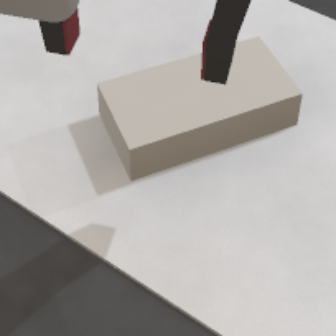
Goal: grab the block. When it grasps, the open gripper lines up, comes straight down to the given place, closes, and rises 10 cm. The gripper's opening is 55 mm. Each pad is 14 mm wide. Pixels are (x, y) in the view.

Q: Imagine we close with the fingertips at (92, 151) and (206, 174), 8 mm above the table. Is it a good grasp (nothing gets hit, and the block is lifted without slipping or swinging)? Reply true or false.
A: false
